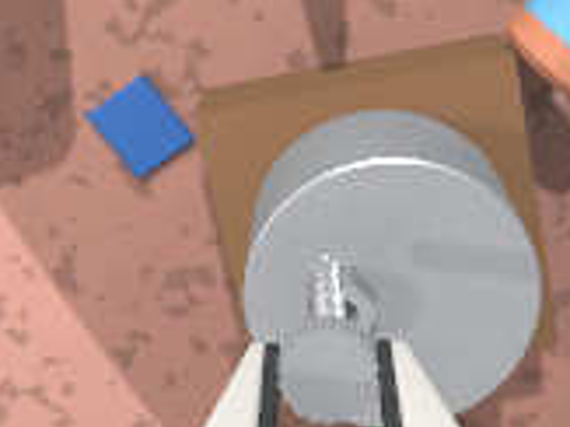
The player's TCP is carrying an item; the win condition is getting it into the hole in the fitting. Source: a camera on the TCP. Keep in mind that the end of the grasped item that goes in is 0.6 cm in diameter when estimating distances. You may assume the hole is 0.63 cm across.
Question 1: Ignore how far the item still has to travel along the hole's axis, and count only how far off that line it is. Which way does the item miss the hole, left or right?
left

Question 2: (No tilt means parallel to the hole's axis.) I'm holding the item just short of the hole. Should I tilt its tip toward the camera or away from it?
Toward the camera.

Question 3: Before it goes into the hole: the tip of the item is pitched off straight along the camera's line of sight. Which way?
Away from the lens

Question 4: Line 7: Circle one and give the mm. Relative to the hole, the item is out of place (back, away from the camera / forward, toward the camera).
Forward, toward the camera, 12.9 mm
